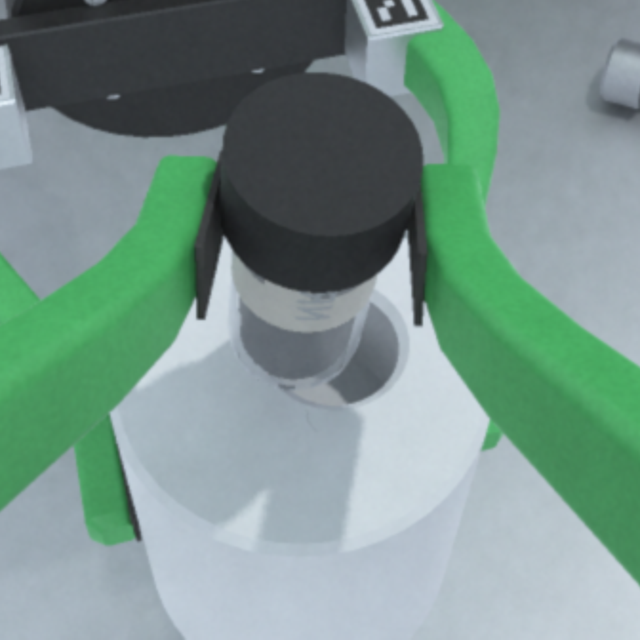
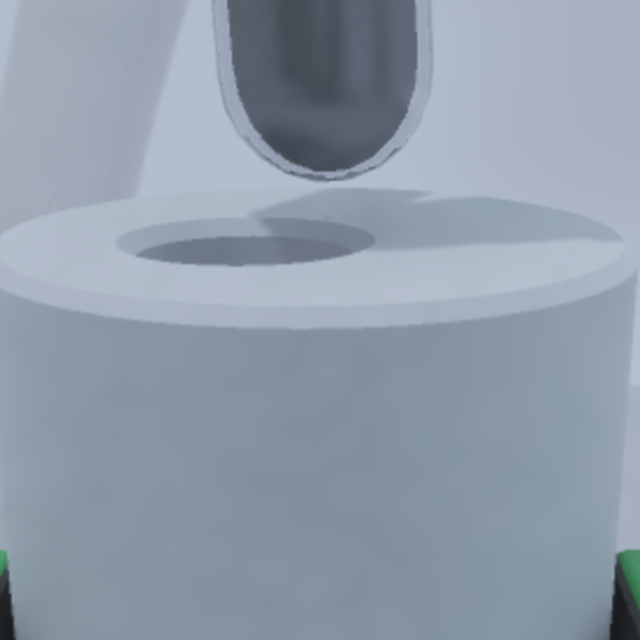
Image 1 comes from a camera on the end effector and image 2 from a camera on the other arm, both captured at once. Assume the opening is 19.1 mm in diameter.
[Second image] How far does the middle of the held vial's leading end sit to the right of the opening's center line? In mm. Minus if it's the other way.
+7

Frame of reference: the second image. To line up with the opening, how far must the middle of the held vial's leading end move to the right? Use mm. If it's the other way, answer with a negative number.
-7
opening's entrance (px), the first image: [334, 341]
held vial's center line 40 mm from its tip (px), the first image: [316, 193]
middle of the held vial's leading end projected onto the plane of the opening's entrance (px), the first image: [290, 367]
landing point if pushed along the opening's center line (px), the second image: [332, 234]
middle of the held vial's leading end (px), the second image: [332, 179]
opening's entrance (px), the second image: [245, 239]
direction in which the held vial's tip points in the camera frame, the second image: [0.06, 0.94, 0.32]
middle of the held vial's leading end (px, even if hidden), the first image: [289, 352]
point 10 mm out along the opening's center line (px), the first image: [336, 305]

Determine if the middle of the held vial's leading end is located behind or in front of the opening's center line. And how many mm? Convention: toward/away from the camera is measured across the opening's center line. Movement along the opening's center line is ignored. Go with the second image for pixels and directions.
behind, 2 mm

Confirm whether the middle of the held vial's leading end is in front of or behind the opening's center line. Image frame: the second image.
behind

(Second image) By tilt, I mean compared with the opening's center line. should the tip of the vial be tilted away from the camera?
yes

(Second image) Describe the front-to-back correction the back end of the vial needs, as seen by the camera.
Leaning toward the camera
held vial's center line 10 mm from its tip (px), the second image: [324, 55]
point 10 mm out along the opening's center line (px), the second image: [242, 116]

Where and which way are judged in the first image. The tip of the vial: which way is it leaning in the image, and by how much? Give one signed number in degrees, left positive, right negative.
4°

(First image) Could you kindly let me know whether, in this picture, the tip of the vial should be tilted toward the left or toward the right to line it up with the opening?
The tip should be tilted toward the right.
